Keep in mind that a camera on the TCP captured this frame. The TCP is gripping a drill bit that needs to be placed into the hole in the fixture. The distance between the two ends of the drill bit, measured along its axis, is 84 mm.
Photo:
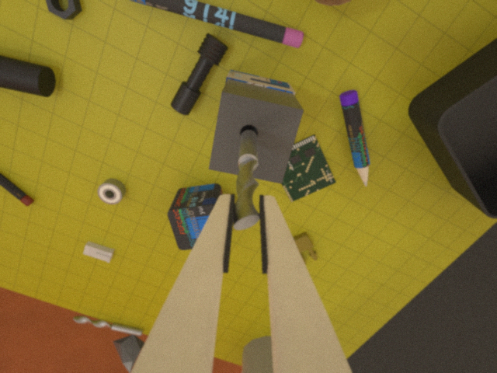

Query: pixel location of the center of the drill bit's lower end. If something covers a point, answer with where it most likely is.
x=248, y=137
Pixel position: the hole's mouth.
x=248, y=133
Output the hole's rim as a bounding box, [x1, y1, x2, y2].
[240, 125, 257, 142]
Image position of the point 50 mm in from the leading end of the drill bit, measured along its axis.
x=247, y=175
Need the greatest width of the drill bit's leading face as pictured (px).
13 px
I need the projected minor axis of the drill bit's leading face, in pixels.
12 px
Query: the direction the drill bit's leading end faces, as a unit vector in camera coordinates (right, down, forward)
[0.01, -0.46, 0.89]
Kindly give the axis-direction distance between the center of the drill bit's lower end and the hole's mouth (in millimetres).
6.9 mm
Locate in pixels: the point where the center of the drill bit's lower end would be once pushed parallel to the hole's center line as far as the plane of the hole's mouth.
x=248, y=133
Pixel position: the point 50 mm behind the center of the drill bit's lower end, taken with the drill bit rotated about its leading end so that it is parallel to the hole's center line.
x=247, y=176
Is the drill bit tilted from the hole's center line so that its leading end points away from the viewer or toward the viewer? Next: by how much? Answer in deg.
0°
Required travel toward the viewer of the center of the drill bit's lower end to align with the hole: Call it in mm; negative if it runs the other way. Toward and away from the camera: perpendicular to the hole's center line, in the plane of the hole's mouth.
-0.2
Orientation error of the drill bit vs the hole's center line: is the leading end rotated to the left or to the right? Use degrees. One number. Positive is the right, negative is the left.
0
